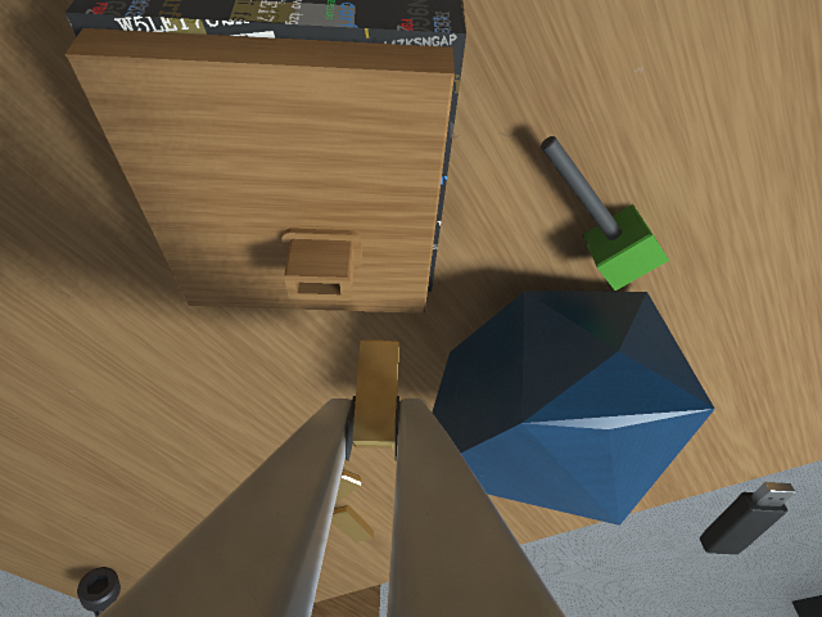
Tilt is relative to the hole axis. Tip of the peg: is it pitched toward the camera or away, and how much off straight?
Toward, 5°
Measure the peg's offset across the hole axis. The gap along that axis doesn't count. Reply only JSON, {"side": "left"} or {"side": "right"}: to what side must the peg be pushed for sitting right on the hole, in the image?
{"side": "left"}
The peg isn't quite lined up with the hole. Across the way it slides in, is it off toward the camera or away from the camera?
away
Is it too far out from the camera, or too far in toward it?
Too far out from the camera, 18.6 mm.
